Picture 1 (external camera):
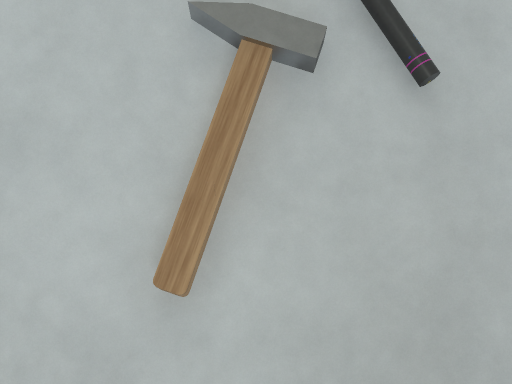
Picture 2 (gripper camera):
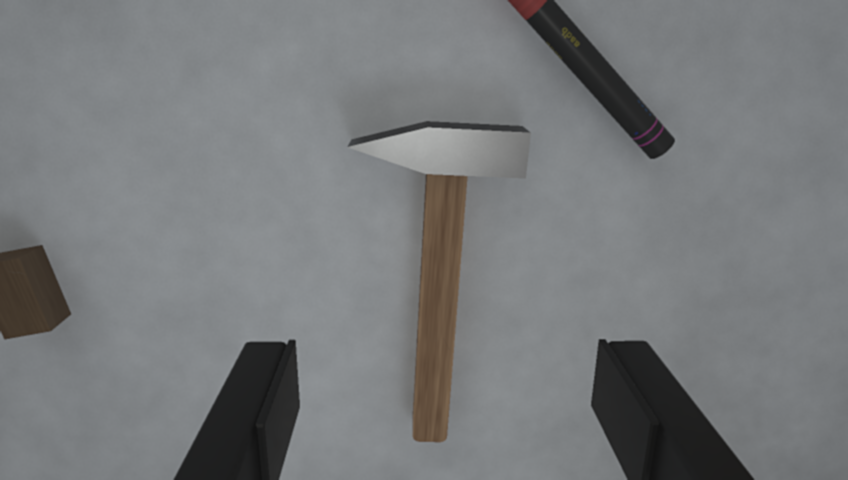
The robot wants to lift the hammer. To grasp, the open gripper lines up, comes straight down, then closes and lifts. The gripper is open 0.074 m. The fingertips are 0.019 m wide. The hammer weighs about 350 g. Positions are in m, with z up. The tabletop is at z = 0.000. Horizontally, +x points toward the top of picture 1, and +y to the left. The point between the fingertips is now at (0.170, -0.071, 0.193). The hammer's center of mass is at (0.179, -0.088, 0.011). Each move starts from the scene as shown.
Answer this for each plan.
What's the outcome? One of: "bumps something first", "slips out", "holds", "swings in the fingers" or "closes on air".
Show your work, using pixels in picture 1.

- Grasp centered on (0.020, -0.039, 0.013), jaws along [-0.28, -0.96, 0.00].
Open fingertips: (122, 272) and (239, 306)
Their height above the table: 0.013 m
Way in: clear.
The fingers overlap it by 0.005 m from their tips.
Width at the pads: 0.020 m
Once gripped, the pads press on it head-on.
Weight: about 350 g
Center of mass: (261, 47), 0.165 m horizontally from the middle of where it's gripped
That's more twist than the pads can resist.
Answer: swings in the fingers

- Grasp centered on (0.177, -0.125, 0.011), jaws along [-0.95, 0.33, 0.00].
Open fingertips: (299, 100) and (333, 2)
Their height above the table: 0.011 m
Way in: clear.
The fingers overlap it by 0.012 m from their tips.
Width at the pads: 0.022 m
Once gripped, the pads press on it head-on.
Weight: about 350 g
Center of mass: (261, 47), 0.035 m horizontally from the middle of where it's gripped
The pads can hold that.
Answer: holds

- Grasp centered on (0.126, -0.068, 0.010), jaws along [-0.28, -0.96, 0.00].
Open fingertips: (176, 109) and (286, 140)
Their height above the table: 0.010 m
Way in: clear.
The fingers overlap it by 0.007 m from their tips.
Width at the pads: 0.021 m
Once gripped, the pads press on it head-on.
Weight: about 350 g
Center of mass: (261, 47), 0.057 m horizontally from the middle of where it's gripped
The pads can hold that.
Answer: holds

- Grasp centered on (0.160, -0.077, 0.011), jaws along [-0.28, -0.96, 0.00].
Open fingertips: (191, 59) and (299, 88)
Their height above the table: 0.011 m
Way in: clear.
The fingers overlap it by 0.007 m from their tips.
Width at the pads: 0.021 m
Once gripped, the pads press on it head-on.
Weight: about 350 g
Center of mass: (261, 47), 0.021 m horizontally from the middle of where it's gripped
The pads can hold that.
Answer: holds
